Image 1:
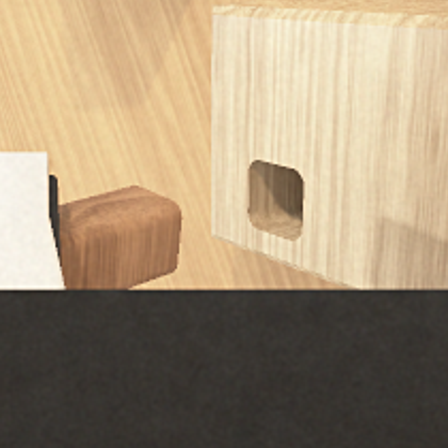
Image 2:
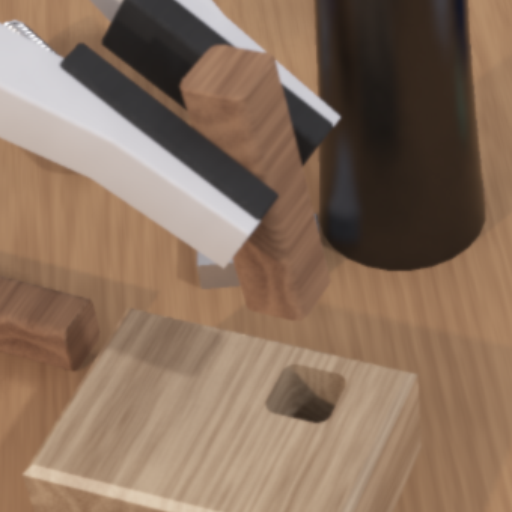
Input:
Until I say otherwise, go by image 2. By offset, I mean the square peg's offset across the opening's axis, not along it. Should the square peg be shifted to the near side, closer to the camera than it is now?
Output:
No
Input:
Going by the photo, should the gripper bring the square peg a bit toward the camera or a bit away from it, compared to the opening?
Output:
A bit away from the camera, 0.8 mm.
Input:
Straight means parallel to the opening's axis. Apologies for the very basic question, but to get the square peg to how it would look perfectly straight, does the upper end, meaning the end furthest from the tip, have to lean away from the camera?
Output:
No
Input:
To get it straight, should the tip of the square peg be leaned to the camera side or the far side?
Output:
Lean it 2° to the far side.
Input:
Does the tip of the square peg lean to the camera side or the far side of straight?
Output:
It leans to the camera side, by 2°.
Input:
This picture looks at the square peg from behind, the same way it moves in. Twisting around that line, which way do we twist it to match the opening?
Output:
Counterclockwise.
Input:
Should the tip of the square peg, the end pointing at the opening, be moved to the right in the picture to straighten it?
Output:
No
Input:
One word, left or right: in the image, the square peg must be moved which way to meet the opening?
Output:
right
